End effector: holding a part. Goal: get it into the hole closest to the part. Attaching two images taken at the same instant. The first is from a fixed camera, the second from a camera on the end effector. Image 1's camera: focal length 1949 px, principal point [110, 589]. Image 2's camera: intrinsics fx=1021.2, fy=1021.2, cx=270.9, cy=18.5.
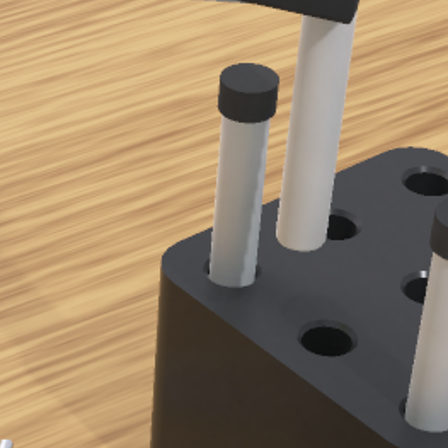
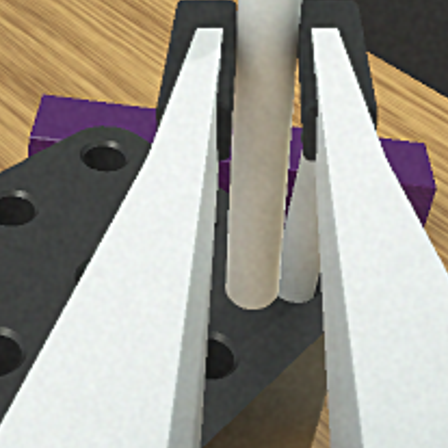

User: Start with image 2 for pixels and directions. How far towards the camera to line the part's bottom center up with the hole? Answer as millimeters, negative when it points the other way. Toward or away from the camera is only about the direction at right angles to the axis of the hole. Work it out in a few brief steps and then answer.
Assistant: Image 2: bottom at [251, 291], hole at [209, 354]
Image 1: bottom at [300, 240], hole at [327, 337]
Let g be the gap along the axis, d the offset away from image 2's camera, and s the offset to the right in image 2
s ≈ 6.2 mm
In image 2 it looks 13.6 mm out along the axis: 0.68 g + 0.73 d - 0.01 s = 13.6
In image 1 it looks 20.1 mm out along the axis: 0.81 g - 0.12 d - 0.58 s = 20.1
Solving: g = 28.1 mm, d = -7.5 mm
=> -7.5
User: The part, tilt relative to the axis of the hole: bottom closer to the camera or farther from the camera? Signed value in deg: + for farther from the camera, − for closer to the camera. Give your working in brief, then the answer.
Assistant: If it were straight, the part would be seen about 46° from end-on
It's seen about 46° from end-on
Its top leans 46 - 46 = 0°
=> 0
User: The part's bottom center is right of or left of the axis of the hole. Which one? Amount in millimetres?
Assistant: 6.2 mm right
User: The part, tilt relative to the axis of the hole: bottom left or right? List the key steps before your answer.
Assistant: Bottom at [251, 291]
50 mm back along its center line: [264, 86]
If it were straight, that would be at [296, 89]
The difference has a component of 32.0 px left
At about 5.54 px/mm, that's 32.0 / 5.54 = 5.8 mm
Its top leans asin(5.8 / 50) = 7° that way, so its bottom points right
=> right
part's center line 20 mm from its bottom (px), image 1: [311, 155]
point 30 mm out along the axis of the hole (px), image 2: [229, 254]
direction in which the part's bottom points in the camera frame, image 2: [-0.05, 0.87, 0.49]
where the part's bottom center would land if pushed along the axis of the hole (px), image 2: [231, 386]
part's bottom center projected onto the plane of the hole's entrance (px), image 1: [287, 344]
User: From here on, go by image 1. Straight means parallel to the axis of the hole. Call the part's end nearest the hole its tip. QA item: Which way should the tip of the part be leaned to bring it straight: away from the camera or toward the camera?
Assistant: The tip should be leaned 7° away from the camera.
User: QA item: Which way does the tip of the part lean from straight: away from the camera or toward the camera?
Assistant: The tip leans 7° toward the camera.
